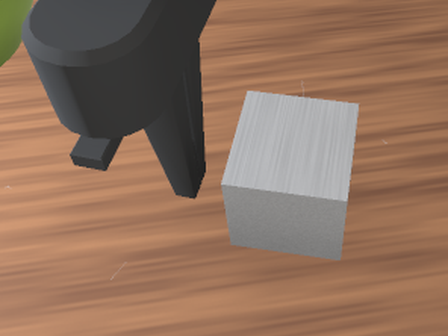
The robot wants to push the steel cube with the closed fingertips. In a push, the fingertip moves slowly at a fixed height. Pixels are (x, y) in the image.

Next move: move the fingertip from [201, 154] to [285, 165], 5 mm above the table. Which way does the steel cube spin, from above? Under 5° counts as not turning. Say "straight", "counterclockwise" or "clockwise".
clockwise
